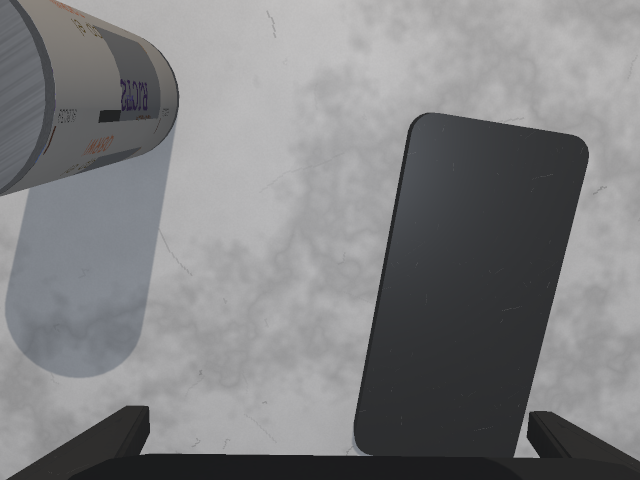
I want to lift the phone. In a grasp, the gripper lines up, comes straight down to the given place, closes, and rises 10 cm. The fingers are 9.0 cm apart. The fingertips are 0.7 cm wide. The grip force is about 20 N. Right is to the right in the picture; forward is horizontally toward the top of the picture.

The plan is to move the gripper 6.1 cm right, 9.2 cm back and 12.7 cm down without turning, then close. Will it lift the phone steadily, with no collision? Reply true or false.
false
